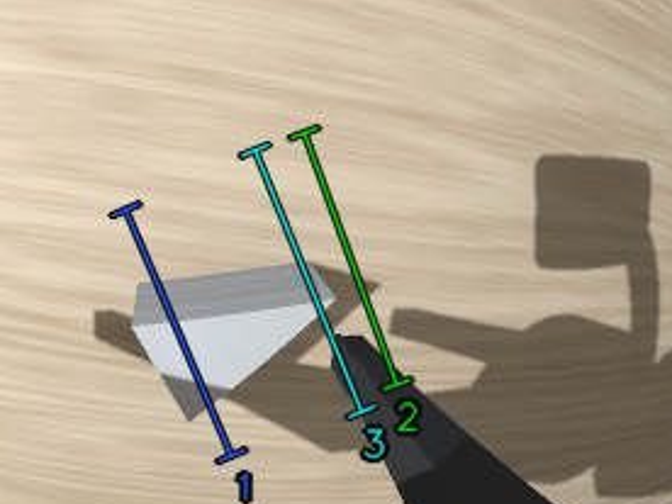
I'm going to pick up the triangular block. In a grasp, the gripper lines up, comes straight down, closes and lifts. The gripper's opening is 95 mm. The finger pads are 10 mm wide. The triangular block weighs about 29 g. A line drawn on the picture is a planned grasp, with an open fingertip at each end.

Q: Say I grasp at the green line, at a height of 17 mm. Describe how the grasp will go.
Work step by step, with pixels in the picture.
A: Open fingertips: (304, 133) and (396, 384)
Way in: clear.
Between the pads: nothing. They close 6 mm to the side of it.
Answer: The fingers miss it, and close on air.
